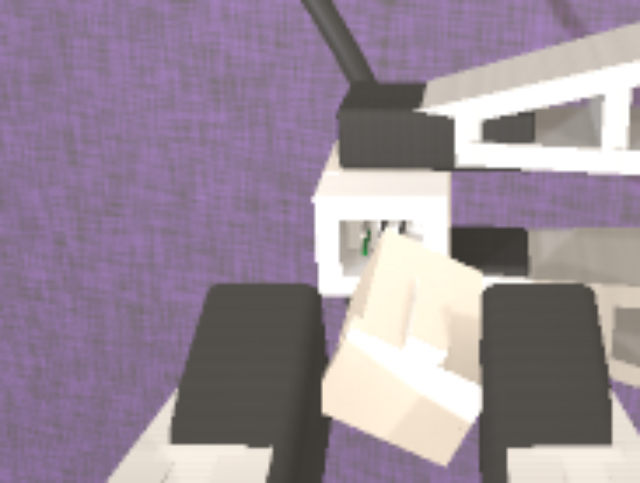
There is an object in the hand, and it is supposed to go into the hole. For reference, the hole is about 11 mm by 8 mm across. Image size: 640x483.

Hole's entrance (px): [381, 249]
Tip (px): [418, 280]
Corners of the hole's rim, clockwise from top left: [338, 220], [423, 221], [423, 276], [340, 276]
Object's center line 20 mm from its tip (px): [400, 393]
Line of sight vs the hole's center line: 26 deg
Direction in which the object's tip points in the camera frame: [0.04, -0.37, 0.93]
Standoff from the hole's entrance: 28.9 mm
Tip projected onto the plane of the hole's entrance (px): [429, 174]
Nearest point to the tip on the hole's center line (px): [357, 370]
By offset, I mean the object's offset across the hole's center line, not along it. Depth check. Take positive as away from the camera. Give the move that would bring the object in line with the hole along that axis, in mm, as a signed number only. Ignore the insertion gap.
+11.4
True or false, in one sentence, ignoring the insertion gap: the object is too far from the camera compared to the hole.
False, it is not too far from the camera.
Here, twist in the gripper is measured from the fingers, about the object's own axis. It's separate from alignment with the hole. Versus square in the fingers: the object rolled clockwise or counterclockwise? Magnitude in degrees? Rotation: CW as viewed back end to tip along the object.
Clockwise, 27 deg
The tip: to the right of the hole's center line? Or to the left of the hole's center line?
Right
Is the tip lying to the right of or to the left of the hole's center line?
Right
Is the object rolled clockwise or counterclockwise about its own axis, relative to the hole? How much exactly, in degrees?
Clockwise, 27 deg
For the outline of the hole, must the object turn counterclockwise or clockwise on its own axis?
Counterclockwise
